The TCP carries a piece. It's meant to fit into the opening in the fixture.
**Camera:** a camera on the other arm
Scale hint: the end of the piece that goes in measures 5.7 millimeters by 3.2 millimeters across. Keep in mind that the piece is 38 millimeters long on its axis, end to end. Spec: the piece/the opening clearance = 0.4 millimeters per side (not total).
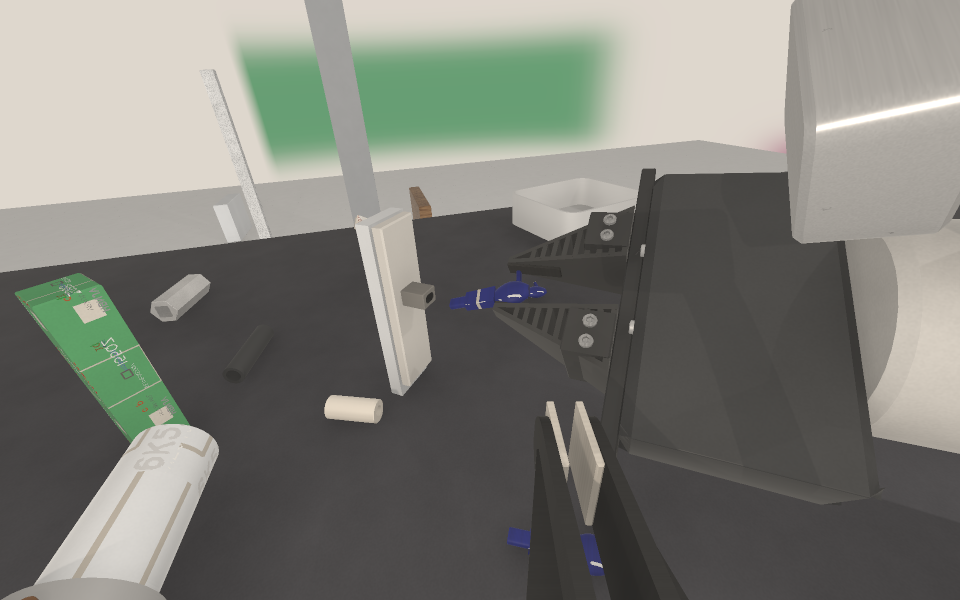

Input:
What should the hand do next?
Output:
Swing the piece's back end 20° down in the image, pivoting on its tip. Roll it 19° clockwise, as seen from its back end. Move the piece 1.1 mm up in the image and 1.0 mm toward the camera. Then slide it straight in.
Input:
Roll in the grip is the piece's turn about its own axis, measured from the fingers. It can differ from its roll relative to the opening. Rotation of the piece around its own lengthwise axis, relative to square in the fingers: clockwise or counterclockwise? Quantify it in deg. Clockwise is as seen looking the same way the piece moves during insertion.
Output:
Unclear from this view: somewhere between 15° clockwise and 24° counterclockwise. I'd look again from closer, or from another side.
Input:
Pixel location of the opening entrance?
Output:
[429, 297]
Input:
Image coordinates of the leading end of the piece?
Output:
[451, 304]
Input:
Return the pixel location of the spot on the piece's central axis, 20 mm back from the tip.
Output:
[490, 297]
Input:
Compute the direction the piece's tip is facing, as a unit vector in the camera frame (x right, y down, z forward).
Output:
[-0.93, 0.17, 0.32]
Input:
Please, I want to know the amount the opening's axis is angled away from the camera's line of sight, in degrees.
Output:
60°
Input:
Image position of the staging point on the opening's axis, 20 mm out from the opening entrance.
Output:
[466, 304]
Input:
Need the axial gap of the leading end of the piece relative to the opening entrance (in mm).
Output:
11.6 mm
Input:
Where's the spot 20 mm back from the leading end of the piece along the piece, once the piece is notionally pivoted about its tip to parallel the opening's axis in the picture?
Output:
[490, 311]
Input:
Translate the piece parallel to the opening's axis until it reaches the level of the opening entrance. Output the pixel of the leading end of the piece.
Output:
[430, 299]
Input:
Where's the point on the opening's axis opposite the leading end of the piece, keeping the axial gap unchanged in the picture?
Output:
[450, 301]
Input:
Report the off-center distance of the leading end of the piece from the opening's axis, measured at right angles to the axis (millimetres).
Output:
1.5 mm
